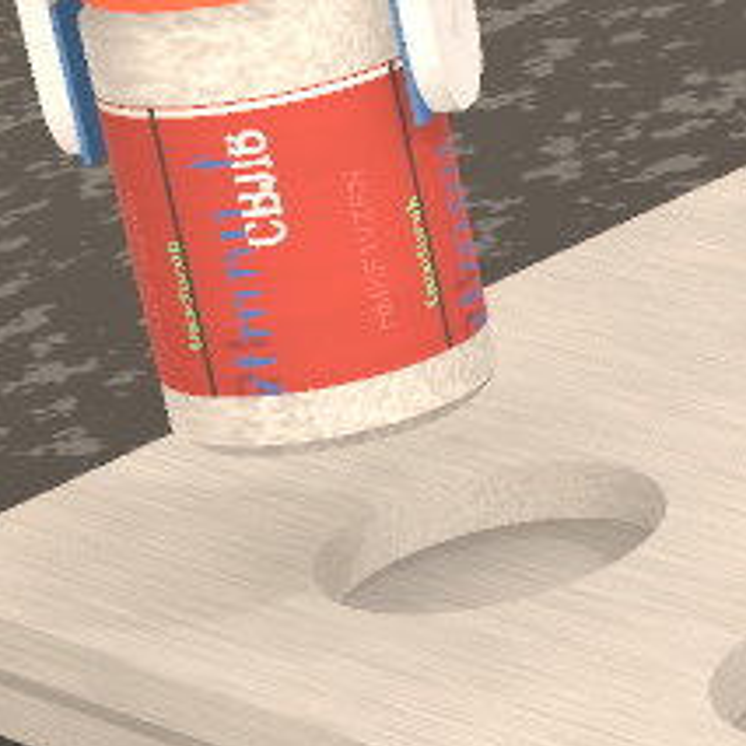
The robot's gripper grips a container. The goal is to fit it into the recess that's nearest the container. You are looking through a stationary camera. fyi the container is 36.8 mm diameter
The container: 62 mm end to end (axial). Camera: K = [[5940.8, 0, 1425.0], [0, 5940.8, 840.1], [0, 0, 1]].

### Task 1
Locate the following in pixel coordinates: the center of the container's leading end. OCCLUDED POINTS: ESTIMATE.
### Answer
(338, 408)

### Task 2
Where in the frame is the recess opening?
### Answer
(489, 535)

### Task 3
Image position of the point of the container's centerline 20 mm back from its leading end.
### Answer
(300, 237)

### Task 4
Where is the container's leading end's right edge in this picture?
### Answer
(482, 379)

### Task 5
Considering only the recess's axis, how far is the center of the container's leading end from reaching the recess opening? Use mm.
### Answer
18 mm

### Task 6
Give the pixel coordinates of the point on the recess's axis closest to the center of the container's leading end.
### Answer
(454, 387)

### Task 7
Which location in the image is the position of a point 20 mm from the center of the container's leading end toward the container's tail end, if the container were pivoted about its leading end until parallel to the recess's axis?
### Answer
(296, 242)

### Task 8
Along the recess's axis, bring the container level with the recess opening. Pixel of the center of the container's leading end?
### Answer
(375, 556)

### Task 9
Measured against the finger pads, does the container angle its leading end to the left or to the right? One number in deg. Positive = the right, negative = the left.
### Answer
0

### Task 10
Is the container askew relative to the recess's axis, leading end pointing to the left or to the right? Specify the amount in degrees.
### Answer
2° left

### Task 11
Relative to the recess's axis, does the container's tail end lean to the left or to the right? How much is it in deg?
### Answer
2° right

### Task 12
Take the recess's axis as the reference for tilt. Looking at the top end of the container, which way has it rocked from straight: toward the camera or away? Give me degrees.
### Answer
Away from the camera, 5°

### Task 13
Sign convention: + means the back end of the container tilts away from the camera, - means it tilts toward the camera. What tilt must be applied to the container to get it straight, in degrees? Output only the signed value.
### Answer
-5
